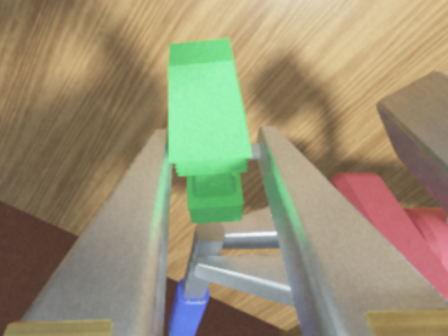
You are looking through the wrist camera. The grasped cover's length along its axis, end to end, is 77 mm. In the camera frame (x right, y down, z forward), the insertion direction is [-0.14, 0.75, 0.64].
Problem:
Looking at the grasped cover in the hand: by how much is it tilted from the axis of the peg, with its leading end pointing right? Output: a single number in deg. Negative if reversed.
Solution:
9
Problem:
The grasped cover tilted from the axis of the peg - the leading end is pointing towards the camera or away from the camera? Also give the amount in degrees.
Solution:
Away, 17°
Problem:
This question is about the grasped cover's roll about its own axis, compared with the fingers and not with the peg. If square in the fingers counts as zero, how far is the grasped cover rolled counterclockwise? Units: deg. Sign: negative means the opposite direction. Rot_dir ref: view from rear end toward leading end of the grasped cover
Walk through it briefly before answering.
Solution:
Across its leading end, its midline runs from (191,204) to (240,201)
Square in the fingers, that would run from (191,205) to (240,201)
So it's rolled about 1° clockwise
So: -1
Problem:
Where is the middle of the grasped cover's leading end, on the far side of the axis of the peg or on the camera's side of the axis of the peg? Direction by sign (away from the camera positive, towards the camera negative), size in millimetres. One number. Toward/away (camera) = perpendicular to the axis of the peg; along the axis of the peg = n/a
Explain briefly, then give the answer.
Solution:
Leading end at (215,203), peg at (210,231)
Gap along the axis ≈ 18.6 mm
Pushed straight on, it lands at (208,228)
Its miss has a component of 2.0 px away from the camera
Scale that way ≈ 1.78 px/mm
Offset = 2.0 / 1.78 = 1.1 mm
So: 1.1
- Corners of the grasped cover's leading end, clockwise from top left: (191,187), (238,184), (242,221), (191,224)
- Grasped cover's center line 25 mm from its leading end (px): (212,173)
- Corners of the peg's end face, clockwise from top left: (196,222), (223,223), (226,241), (197,240)
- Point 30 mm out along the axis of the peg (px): (223,188)
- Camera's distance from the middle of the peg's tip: 14.4 cm
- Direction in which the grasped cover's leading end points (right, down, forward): [0.10, 0.58, 0.81]
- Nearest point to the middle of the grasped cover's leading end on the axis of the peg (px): (218,206)
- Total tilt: 20°
